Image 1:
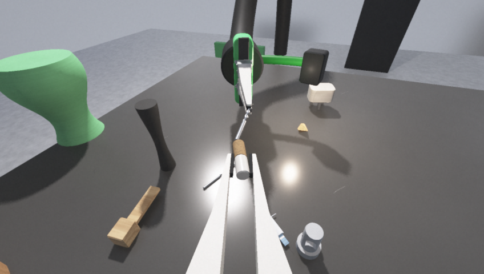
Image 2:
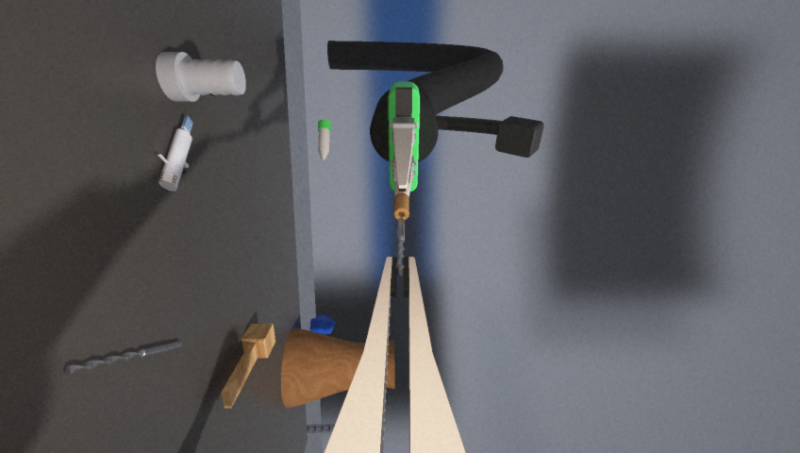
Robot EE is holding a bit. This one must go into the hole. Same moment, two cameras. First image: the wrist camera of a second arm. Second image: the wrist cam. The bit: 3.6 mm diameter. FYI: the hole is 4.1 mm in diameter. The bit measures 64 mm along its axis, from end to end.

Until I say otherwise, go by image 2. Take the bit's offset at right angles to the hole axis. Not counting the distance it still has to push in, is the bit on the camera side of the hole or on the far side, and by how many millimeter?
On the far side, 1.2 mm.
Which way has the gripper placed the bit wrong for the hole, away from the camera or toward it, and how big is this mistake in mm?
Away from the camera, 1.2 mm.
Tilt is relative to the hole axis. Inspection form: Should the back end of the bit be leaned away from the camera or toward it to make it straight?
The back end should be leaned 19° away from the camera.
